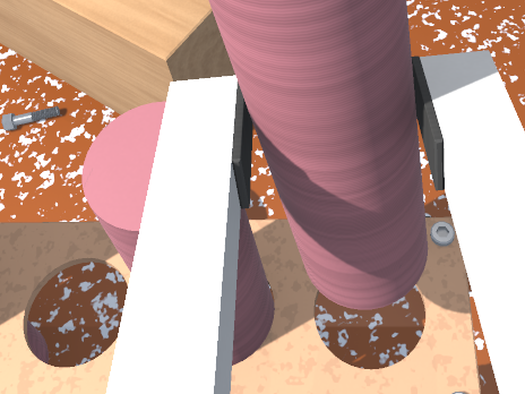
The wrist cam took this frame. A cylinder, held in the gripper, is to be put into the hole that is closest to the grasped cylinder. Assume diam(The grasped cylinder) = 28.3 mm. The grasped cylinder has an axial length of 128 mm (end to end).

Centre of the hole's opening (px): (369, 309)
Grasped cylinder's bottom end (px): (364, 246)
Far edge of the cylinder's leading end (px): (360, 189)
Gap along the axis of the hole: 39.4 mm
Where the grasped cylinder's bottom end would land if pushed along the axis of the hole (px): (369, 310)

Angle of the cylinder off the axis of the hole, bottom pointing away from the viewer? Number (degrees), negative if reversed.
-1

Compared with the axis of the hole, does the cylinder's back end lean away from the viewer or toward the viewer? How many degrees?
Away, 1°

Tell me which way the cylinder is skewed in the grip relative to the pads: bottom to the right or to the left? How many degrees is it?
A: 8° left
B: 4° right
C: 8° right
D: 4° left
B

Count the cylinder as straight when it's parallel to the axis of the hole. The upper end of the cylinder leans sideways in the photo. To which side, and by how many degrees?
Left, 4°

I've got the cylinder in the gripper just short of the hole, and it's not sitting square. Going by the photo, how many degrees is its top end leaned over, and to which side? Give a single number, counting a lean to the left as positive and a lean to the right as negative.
4°
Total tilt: 4°
